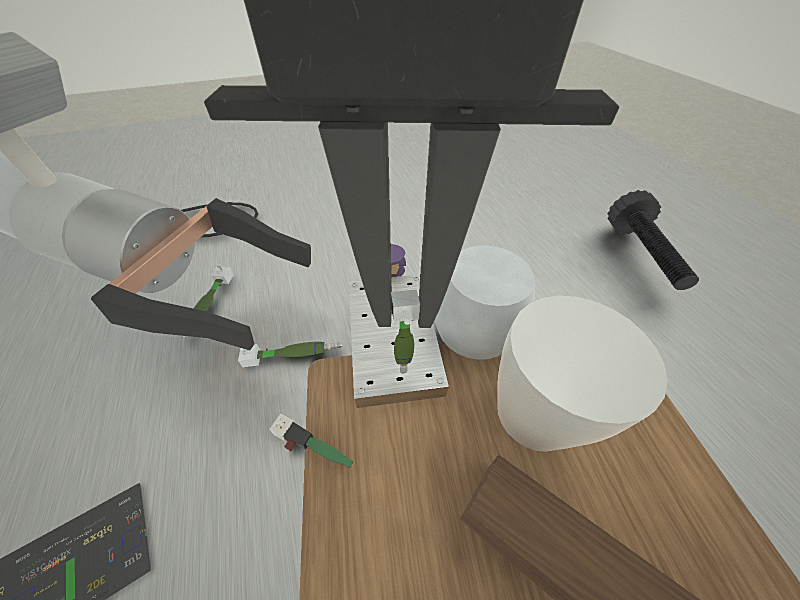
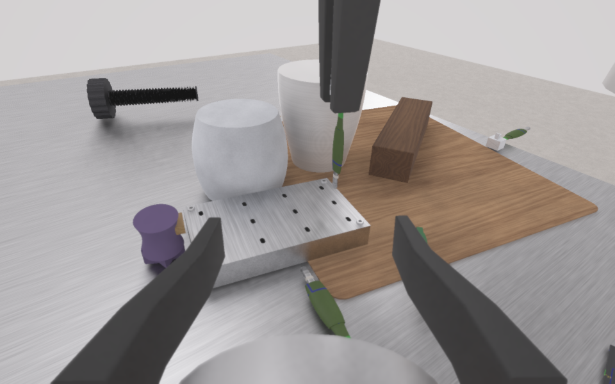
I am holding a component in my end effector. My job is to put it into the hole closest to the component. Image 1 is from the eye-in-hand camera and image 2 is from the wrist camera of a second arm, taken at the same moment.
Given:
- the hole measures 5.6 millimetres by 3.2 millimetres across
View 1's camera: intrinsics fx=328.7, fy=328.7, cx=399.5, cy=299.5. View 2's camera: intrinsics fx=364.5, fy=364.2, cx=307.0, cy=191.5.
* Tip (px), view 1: x=403, y=372
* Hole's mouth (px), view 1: x=399, y=378
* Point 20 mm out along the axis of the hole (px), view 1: x=399, y=365
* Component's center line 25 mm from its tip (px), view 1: x=404, y=354
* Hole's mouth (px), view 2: x=334, y=202
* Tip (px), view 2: x=334, y=187
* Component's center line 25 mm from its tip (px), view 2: x=337, y=158
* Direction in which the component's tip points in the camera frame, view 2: [-0.03, 0.84, 0.54]
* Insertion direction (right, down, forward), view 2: [-0.03, 0.84, 0.54]
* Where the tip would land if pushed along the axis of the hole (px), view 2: x=333, y=200
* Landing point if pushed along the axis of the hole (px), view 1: x=403, y=379

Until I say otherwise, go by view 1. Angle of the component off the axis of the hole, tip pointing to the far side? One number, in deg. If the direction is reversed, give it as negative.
0

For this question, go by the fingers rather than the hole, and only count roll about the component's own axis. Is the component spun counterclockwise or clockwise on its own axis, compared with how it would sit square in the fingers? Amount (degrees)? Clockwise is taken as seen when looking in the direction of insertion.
Can't tell exactly from this view: somewhere between 5° counterclockwise and 40° counterclockwise. A closer look or another angle would help.

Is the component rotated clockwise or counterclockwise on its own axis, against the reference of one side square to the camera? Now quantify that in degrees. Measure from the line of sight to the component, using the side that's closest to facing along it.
Can't tell exactly from this view: probably between 5° clockwise and 32° counterclockwise. I'd look again from closer, or from another side.

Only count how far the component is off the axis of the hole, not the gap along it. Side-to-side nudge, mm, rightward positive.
-2.8 mm

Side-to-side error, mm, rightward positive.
2.8 mm

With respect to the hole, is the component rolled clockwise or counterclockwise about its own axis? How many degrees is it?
Can't tell exactly from this view: somewhere between 26° clockwise and 9° counterclockwise. I'd look again from closer, or from another side.

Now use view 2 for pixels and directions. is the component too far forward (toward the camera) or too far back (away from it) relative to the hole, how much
too far back, 2.9 mm

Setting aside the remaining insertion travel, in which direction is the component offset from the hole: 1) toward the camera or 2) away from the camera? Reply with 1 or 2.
2
